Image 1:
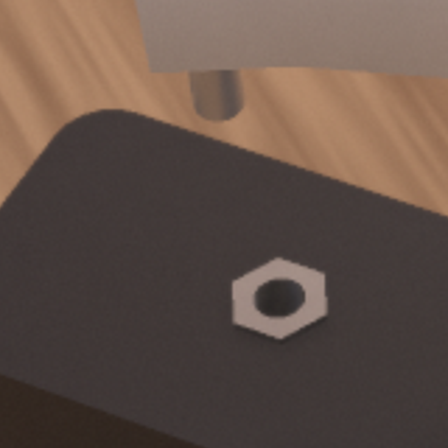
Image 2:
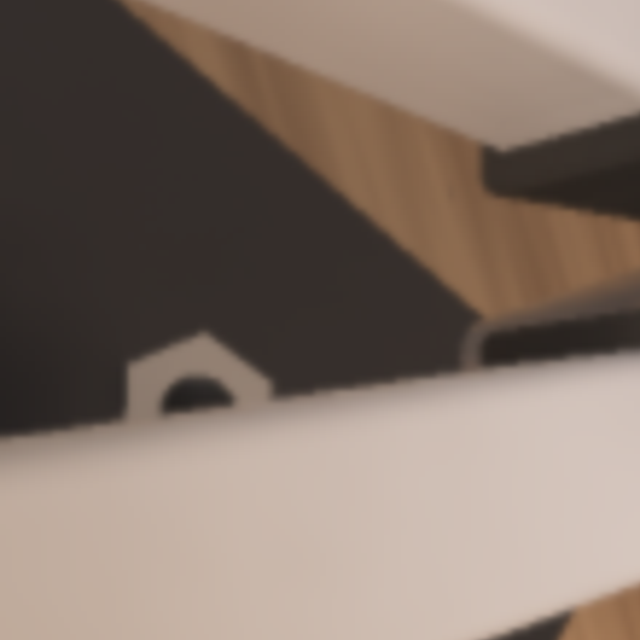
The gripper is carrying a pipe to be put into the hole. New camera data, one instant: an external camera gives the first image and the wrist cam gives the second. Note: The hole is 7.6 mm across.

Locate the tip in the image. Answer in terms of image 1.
(219, 101)
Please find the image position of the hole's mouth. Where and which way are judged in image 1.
(279, 298)
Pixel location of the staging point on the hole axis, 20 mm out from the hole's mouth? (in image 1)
(263, 206)
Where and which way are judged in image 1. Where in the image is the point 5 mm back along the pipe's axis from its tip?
(215, 77)
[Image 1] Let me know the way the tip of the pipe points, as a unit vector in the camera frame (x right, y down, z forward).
[-0.03, 0.55, 0.83]
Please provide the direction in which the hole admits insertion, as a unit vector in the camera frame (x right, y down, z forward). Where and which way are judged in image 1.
[0.00, 0.62, 0.78]
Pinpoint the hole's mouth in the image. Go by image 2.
(200, 415)
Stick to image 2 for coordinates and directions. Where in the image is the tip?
(502, 362)
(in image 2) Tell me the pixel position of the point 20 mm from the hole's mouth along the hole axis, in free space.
(305, 404)
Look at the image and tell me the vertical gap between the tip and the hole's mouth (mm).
44
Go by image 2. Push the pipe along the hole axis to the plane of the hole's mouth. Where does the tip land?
(233, 395)
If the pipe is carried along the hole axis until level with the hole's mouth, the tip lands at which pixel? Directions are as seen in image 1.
(258, 311)
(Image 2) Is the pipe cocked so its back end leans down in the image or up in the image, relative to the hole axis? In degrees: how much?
5° up
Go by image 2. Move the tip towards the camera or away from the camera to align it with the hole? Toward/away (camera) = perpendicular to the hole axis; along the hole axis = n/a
towards
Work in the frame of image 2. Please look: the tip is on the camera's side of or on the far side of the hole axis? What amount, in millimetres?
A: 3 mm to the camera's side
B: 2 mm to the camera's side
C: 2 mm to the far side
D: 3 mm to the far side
D
